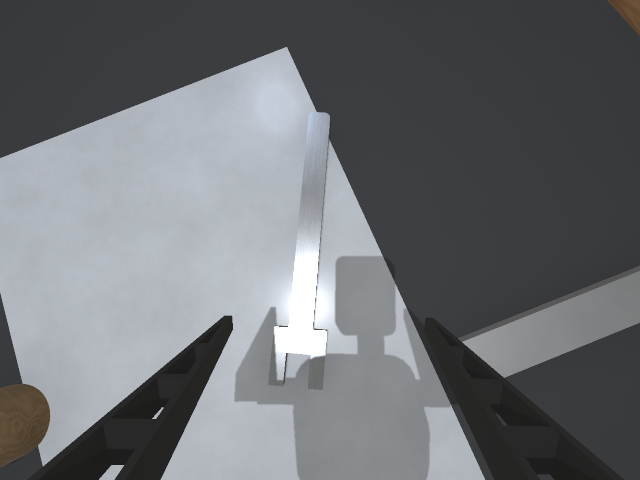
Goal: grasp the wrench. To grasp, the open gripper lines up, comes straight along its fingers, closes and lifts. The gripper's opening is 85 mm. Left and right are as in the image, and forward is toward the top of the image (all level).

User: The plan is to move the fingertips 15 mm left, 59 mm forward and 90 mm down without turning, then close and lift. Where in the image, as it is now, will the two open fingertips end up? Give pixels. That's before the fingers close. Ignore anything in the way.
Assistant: (249, 231) and (365, 232)

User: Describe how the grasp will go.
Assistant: The fingers miss it, and close on air.
